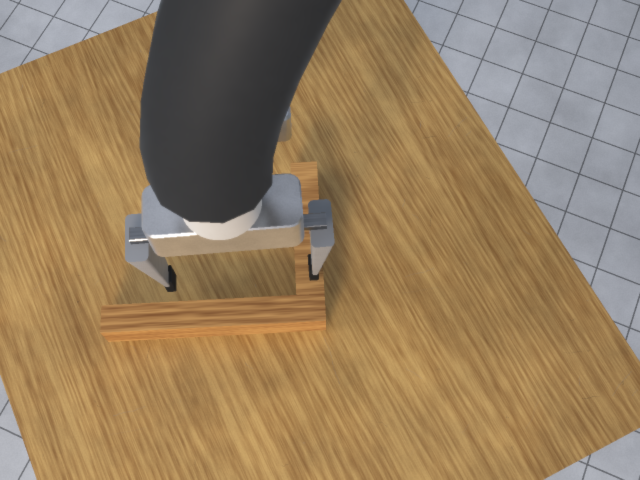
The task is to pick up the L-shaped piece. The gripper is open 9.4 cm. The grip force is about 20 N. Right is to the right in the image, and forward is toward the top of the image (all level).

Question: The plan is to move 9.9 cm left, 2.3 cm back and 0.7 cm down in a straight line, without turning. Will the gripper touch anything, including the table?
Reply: Yes.
